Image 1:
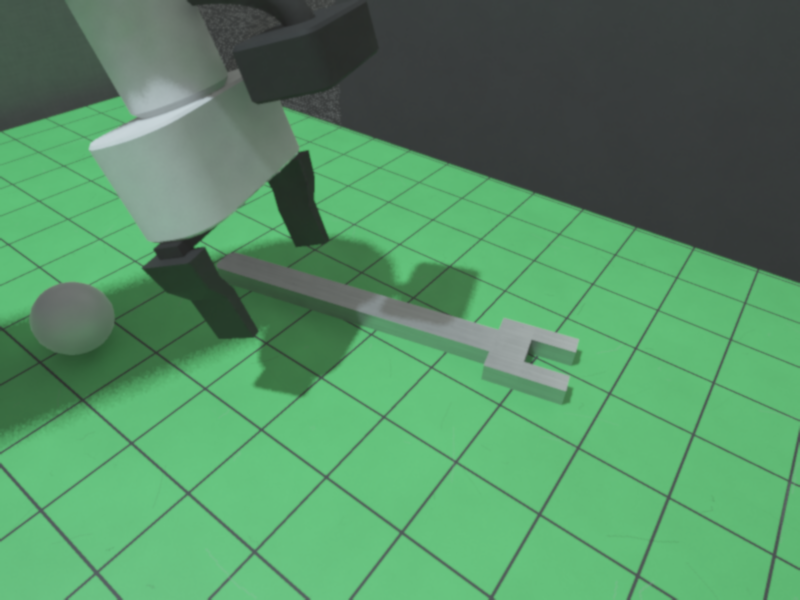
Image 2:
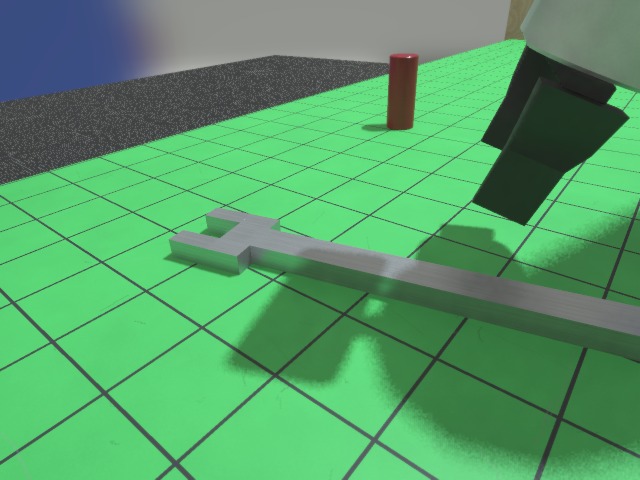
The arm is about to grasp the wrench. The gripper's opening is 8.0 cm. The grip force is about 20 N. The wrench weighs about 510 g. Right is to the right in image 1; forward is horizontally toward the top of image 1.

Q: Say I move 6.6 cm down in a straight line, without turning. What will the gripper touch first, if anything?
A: The wrench
